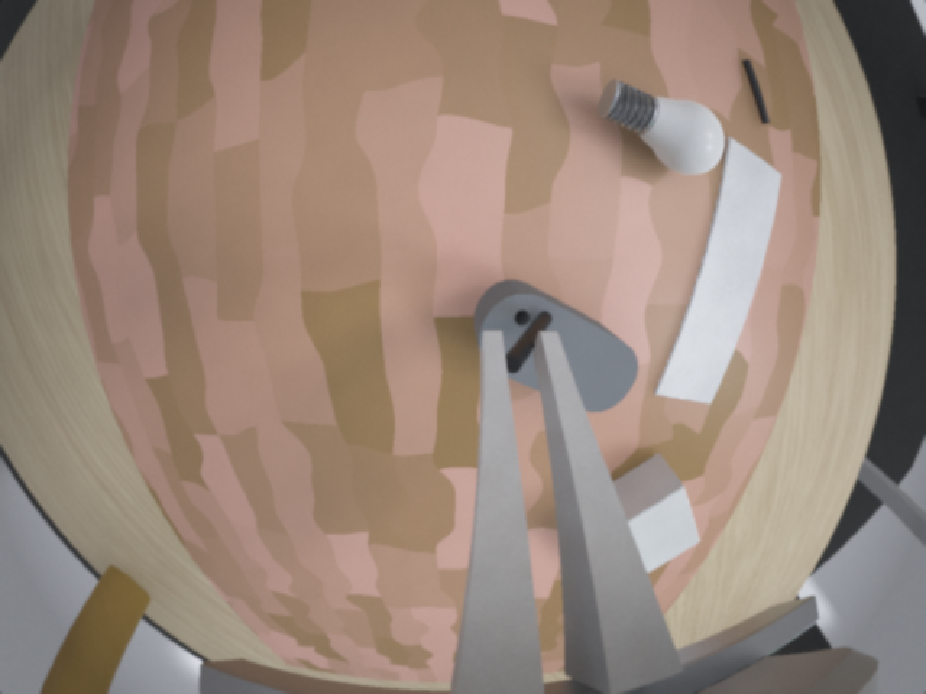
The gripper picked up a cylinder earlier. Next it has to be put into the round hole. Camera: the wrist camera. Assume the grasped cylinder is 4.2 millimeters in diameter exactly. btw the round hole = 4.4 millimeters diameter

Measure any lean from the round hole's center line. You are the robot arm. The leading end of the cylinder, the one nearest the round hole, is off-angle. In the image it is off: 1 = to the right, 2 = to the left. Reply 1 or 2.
1
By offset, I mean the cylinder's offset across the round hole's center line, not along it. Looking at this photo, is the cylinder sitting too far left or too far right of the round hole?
It's sitting too far right.
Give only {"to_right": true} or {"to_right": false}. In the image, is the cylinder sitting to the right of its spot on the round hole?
{"to_right": true}
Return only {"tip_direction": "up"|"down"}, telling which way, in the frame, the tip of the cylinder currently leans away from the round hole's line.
{"tip_direction": "up"}
